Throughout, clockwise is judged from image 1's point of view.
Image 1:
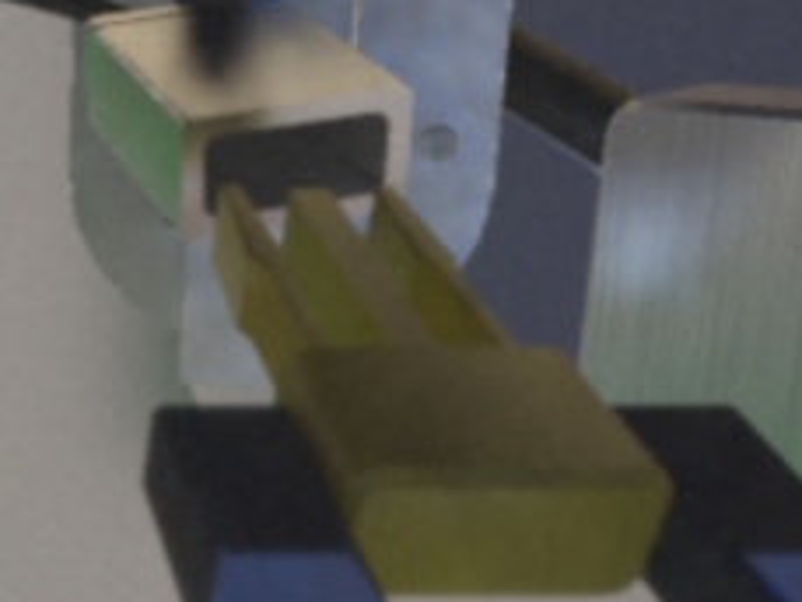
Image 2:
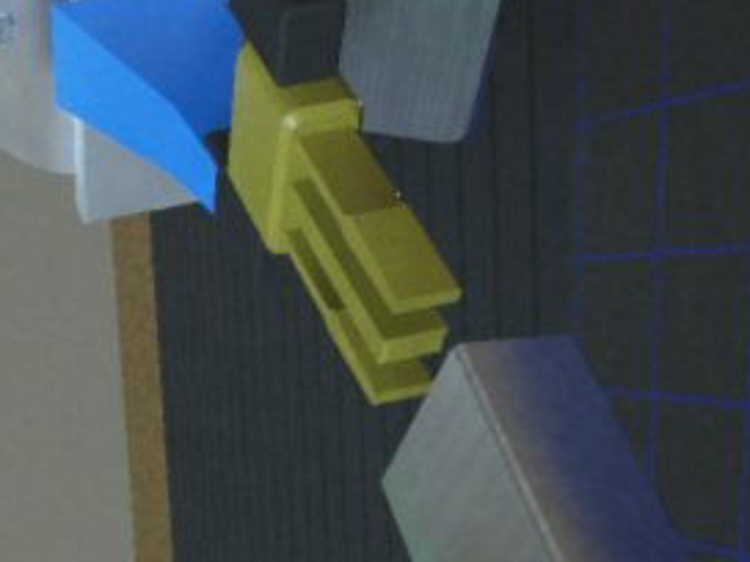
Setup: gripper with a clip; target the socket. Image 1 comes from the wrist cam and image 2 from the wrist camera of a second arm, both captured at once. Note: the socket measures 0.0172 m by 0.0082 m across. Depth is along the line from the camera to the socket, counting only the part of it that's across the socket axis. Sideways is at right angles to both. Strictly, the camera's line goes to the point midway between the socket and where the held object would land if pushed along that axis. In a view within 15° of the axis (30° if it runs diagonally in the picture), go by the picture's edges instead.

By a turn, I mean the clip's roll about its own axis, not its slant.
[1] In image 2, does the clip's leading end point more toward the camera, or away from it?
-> Toward
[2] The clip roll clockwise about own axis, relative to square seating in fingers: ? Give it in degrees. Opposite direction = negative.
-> 0
